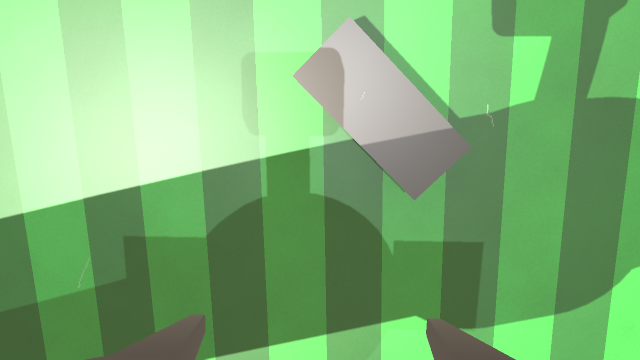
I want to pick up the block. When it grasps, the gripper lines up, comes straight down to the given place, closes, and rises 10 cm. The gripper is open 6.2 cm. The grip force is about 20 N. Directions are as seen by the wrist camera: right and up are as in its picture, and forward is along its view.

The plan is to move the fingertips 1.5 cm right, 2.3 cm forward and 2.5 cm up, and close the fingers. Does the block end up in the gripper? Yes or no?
No
